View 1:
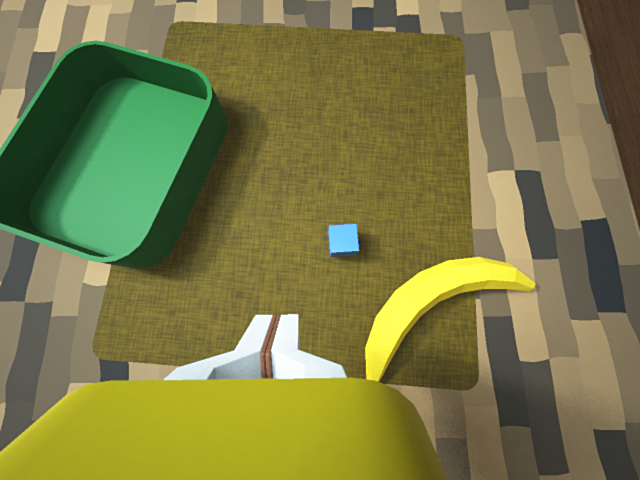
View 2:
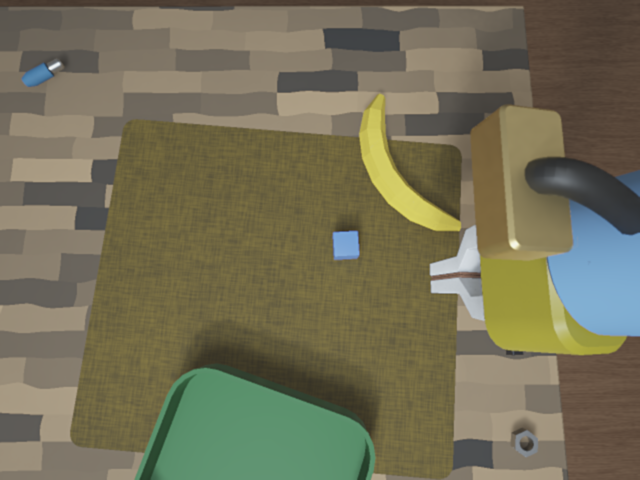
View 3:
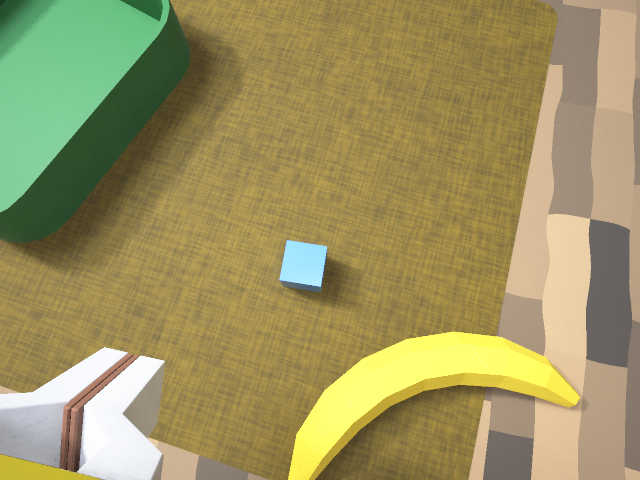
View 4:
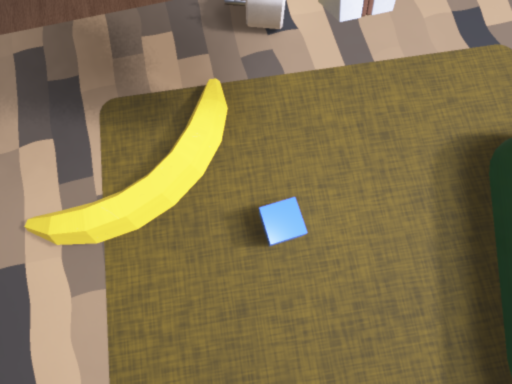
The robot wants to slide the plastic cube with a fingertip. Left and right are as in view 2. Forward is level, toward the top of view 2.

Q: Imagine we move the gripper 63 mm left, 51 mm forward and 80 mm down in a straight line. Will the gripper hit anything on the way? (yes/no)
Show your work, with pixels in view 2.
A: Path of the gripper's tip: (443, 278) to (348, 231)
Height above the table: 97 mm to 17 mm
After 105 mm, a finger hits the plastic cube at (358, 246).
Answer: yes
